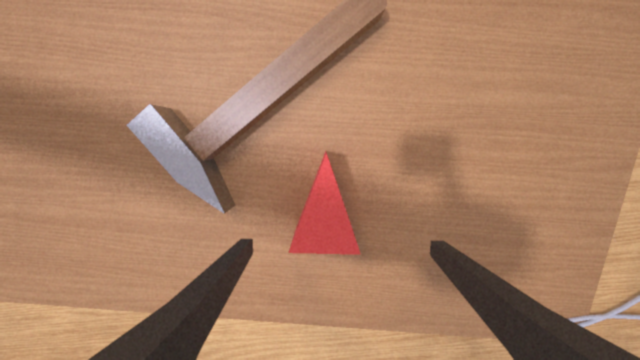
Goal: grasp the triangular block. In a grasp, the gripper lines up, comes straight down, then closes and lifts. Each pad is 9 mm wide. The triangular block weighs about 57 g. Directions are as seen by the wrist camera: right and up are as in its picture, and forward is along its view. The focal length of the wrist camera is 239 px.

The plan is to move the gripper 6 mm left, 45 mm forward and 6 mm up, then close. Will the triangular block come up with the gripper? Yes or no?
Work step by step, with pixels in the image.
Open fingertips: (261, 220) and (393, 221)
Their height above the table: 17 mm
Way in: clear.
The fingers overlap it by 25 mm from their tips.
Width at the pads: 40 mm
Once gripped, the pads press on it about 20° from head-on.
Weight: about 57 g
Center of mass: (324, 211), 9 mm horizontally from the middle of where it's gripped
The pads can hold that.
Answer: Yes
